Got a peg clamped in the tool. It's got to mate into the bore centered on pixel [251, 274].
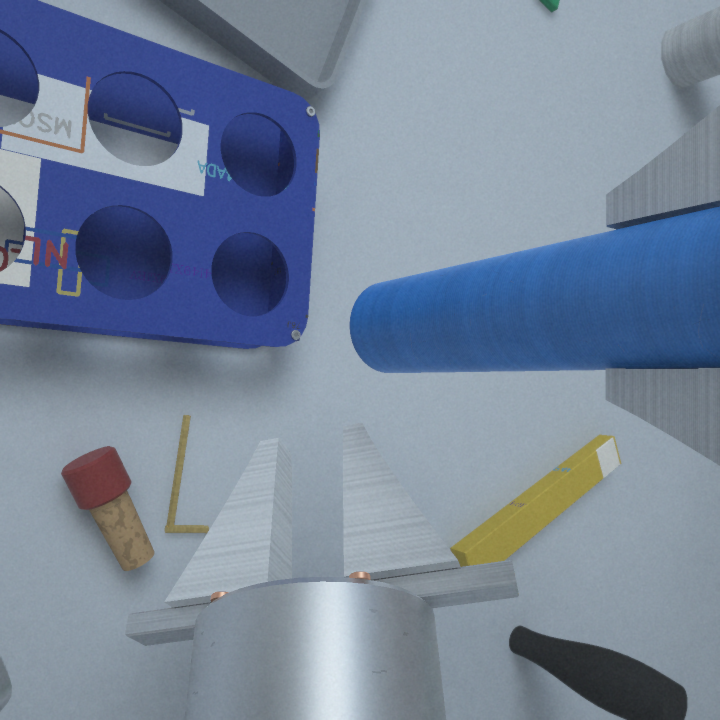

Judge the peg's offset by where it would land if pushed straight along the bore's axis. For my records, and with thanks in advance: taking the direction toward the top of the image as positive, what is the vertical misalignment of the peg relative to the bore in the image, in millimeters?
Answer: -25.4 mm
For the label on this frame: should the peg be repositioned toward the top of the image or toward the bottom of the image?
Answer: Top
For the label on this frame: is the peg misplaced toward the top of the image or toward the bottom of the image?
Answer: Bottom
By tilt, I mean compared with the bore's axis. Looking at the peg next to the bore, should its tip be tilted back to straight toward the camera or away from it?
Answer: Its tip should be tilted back toward the camera.
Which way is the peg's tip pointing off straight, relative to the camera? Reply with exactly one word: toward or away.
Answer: away
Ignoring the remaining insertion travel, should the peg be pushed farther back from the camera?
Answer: No.
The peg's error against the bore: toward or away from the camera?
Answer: Away
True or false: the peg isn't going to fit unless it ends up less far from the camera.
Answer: True
